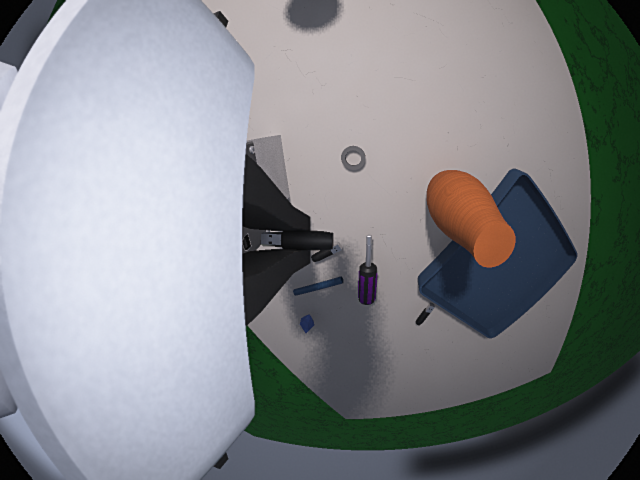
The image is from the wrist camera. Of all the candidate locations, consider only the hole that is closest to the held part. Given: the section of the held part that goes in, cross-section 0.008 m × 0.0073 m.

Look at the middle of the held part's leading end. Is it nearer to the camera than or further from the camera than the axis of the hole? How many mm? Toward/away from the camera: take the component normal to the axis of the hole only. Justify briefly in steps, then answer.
Tip at (263, 239), hole at (246, 242)
Gap along the axis ≈ 11.9 mm
Pushed straight in, it lands at (245, 239)
Its miss has a component of 1.2 px nearer to the camera
Scale that way ≈ 0.91 px/mm
Offset = 1.2 / 0.91 = 1.3 mm
Answer: 1.3 mm nearer
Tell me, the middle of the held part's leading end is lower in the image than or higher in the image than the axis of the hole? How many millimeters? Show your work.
Tip at (263, 239), hole at (246, 242)
Gap along the axis ≈ 11.9 mm
Pushed straight in, it lands at (245, 239)
Its miss has a component of 3.9 px toward the top of the picture
Scale that way ≈ 1.72 px/mm
Offset = 3.9 / 1.72 = 2.3 mm
Answer: 2.3 mm higher
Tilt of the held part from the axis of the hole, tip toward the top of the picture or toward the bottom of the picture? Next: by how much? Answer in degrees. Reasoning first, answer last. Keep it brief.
Tip at (263, 239)
30 mm back along its center line: (316, 240)
If it were straight, that would be at (314, 239)
The difference has a component of 1.5 px toward the bottom of the picture
At about 1.92 px/mm, that's 1.5 / 1.92 = 0.8 mm
Its back end leans asin(0.8 / 30) = 2° that way, so its tip points toward the top of the picture
Answer: 2° up
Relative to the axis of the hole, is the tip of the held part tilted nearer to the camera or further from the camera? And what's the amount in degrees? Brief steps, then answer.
Tip at (263, 239)
30 mm back along its center line: (316, 240)
If it were straight, that would be at (314, 239)
The difference has a component of 1.6 px further from the camera
At about 0.51 px/mm, that's 1.6 / 0.51 = 3.1 mm
Its back end leans asin(3.1 / 30) = 6° that way, so its tip points nearer to the camera
Answer: 6° nearer
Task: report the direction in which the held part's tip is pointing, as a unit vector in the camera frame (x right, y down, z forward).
[-0.99, -0.03, 0.14]
